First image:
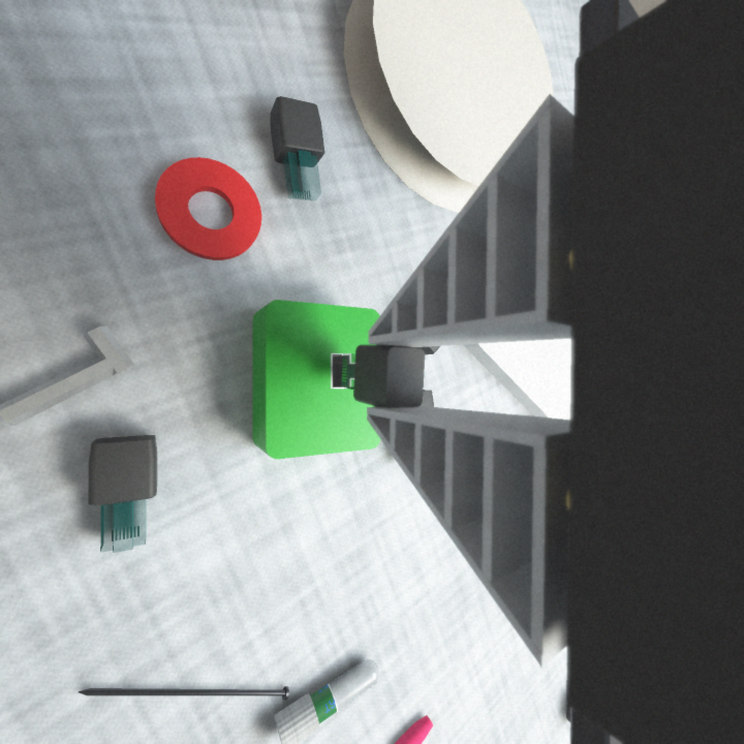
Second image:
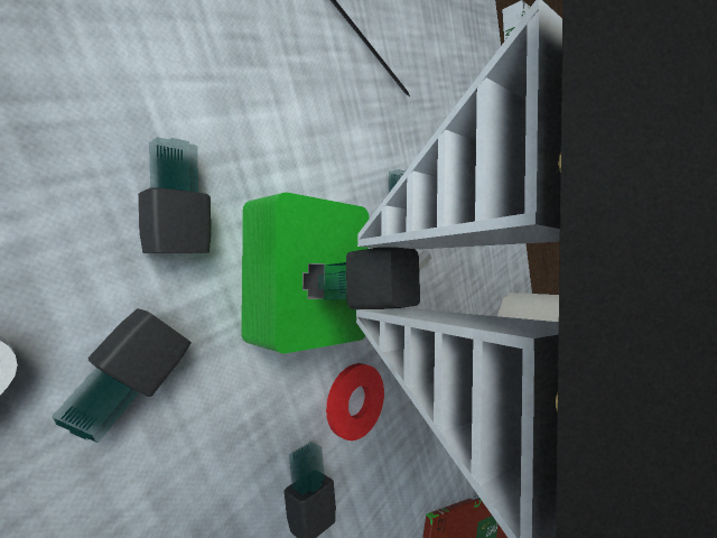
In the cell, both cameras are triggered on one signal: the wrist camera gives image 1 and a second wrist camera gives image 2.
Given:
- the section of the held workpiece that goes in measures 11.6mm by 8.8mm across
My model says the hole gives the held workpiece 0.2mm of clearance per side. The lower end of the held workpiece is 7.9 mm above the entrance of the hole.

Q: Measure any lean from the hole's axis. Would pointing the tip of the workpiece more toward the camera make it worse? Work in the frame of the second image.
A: No

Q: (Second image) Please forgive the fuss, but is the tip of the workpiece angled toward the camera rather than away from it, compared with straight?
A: No

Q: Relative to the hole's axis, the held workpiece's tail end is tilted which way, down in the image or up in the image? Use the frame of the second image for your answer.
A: Up

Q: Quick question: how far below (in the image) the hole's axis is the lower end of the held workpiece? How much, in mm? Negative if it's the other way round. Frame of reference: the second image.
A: 0.2
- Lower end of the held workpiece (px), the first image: (350, 370)
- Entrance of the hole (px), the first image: (341, 371)
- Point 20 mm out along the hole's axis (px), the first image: (366, 370)
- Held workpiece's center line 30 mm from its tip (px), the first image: (399, 377)
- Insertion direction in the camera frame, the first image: [-0.48, 0.01, 0.88]
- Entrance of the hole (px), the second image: (316, 281)
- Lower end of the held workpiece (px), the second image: (330, 282)
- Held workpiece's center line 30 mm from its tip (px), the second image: (397, 277)
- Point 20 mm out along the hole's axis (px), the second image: (355, 283)
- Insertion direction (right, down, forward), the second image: [-0.71, -0.02, 0.70]
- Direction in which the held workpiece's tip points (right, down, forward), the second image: [-0.69, 0.06, 0.72]
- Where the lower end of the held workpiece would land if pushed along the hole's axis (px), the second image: (316, 281)
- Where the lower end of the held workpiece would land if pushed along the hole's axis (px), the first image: (341, 370)
